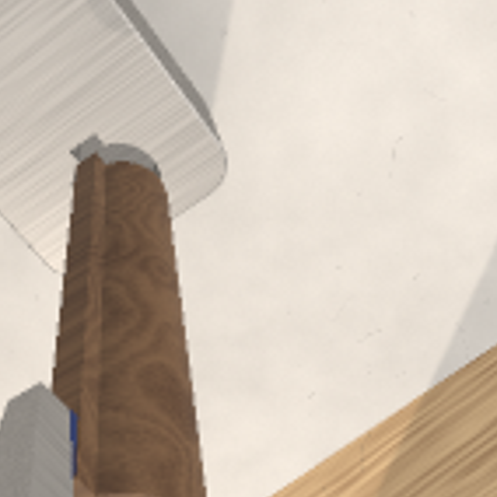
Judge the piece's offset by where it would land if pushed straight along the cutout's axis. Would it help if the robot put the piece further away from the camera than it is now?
Yes
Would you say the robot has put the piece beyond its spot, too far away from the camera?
No
